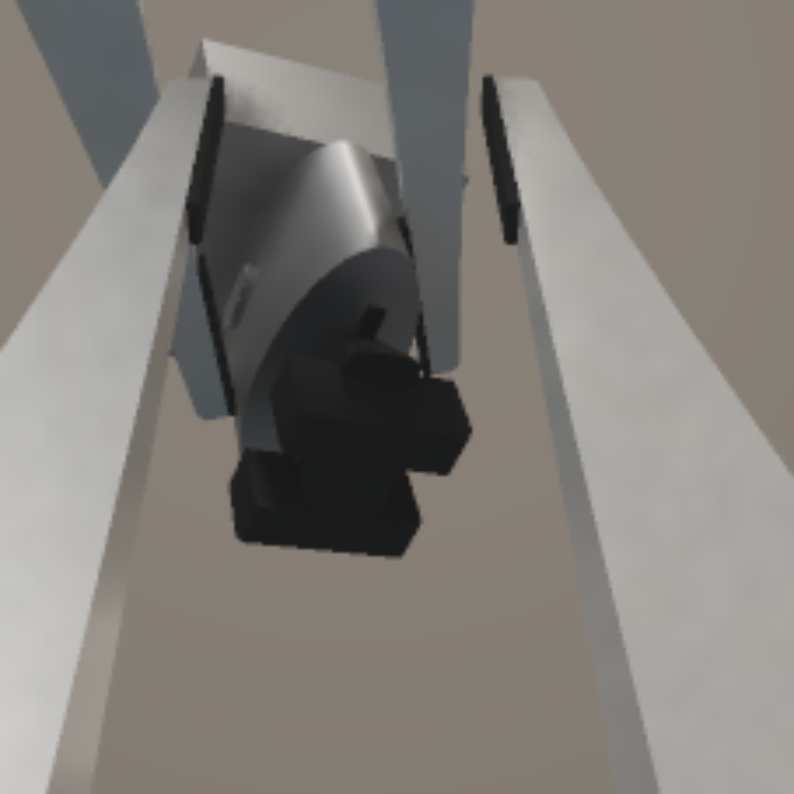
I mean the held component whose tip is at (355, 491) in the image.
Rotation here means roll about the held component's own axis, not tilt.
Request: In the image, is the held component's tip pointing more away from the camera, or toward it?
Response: toward
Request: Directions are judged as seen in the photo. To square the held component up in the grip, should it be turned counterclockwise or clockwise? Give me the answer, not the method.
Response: counterclockwise
